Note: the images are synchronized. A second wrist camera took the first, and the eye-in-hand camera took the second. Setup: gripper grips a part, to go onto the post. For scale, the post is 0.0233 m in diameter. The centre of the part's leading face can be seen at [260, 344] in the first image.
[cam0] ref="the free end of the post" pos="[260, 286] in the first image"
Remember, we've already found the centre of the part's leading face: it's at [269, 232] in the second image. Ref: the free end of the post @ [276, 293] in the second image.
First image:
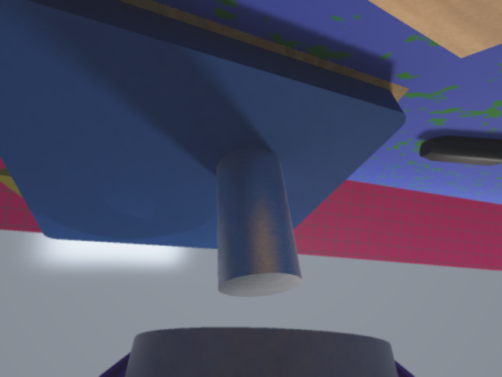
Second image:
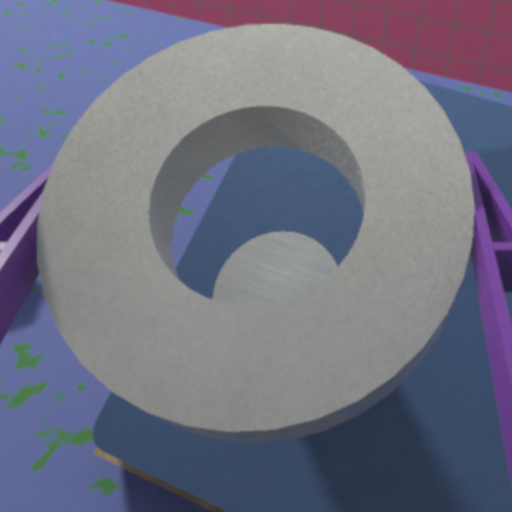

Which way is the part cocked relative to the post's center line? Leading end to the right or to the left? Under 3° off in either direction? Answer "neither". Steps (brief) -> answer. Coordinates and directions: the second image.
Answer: Leading end at [269, 232]
10 mm back along its center line: [261, 209]
If it were straight, that would be at [254, 209]
The difference has a component of 7.0 px to the right
At about 6.41 px/mm, that's 7.0 / 6.41 = 1.1 mm
Its back end leans asin(1.1 / 10) = 6° that way, so its leading end points to the left
Final answer: left
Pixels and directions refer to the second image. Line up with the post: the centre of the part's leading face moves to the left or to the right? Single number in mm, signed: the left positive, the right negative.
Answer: 1.3
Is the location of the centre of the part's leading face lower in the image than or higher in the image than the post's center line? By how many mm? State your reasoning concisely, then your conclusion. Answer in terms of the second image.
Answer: Leading end at [269, 232], post at [276, 293]
Gap along the axis ≈ 13.3 mm
Pushed straight on, it lands at [286, 258]
Its miss has a component of 35.0 px toward the top of the picture
Scale that way ≈ 5.46 px/mm
Offset = 35.0 / 5.46 = 6.4 mm
Final answer: higher, 6.4 mm
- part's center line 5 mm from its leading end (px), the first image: [260, 366]
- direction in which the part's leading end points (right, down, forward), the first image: [0.03, -0.82, 0.56]
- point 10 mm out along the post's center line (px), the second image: [263, 276]
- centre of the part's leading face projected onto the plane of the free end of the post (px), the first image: [255, 292]
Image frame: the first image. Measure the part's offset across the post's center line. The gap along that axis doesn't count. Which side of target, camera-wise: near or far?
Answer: Far.
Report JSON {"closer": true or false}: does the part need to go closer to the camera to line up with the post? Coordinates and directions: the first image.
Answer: {"closer": true}
